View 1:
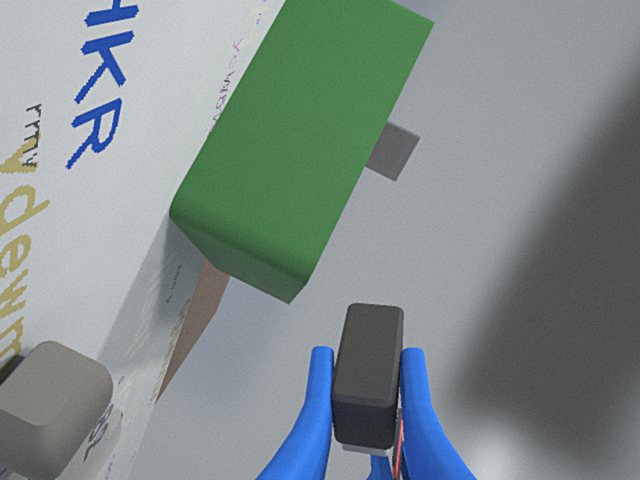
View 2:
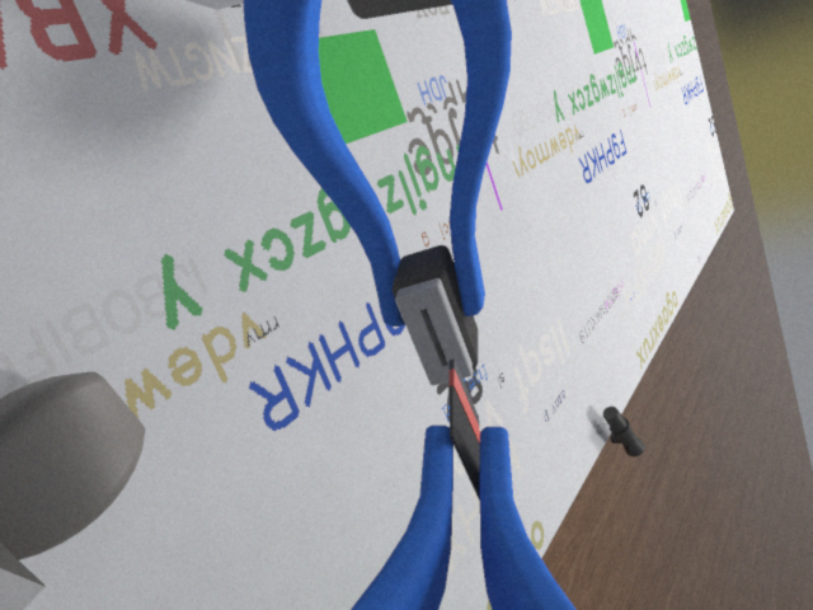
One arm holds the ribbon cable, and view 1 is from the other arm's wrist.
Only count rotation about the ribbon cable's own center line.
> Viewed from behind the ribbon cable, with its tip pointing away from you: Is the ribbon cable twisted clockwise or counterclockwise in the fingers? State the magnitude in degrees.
counterclockwise, 20°
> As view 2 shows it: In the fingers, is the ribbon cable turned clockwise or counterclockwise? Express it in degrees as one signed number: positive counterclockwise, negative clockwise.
+20
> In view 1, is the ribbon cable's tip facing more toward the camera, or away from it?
toward
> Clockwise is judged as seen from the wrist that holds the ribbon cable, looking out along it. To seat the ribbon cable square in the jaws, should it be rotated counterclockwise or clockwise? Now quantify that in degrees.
clockwise, 20°
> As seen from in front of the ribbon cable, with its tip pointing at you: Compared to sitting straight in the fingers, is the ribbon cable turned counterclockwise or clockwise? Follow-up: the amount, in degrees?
clockwise, 20°
